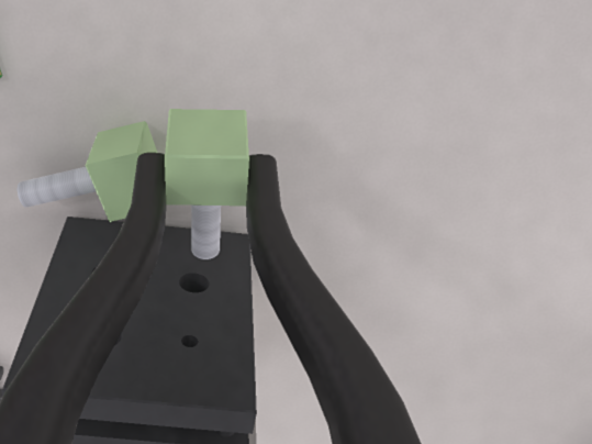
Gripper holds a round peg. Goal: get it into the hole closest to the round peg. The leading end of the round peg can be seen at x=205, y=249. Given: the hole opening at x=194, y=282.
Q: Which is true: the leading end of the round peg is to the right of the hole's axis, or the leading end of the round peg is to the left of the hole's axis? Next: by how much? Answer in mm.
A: Right, 2 mm
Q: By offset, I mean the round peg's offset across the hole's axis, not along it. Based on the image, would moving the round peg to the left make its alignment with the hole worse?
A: No
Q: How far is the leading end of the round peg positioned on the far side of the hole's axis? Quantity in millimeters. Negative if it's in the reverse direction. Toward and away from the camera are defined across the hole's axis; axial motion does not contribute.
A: 4
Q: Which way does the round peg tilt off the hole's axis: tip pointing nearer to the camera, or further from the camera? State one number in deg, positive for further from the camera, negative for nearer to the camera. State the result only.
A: 10
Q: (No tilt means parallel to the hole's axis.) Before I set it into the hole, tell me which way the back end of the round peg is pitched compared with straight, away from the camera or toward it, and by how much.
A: Toward the camera by 10°
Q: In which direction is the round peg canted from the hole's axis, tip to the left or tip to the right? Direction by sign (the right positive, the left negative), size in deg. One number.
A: 4
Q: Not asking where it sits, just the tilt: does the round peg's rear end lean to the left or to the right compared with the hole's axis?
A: Left
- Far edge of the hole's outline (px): x=195, y=273
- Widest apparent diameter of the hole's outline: 30 px
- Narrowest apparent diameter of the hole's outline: 20 px
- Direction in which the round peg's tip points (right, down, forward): [-0.01, 0.75, 0.67]
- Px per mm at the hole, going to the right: 3.8
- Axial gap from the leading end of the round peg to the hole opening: 9 mm
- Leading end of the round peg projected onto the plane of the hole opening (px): x=202, y=275
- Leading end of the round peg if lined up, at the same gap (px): x=197, y=256
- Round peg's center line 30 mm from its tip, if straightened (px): x=217, y=148
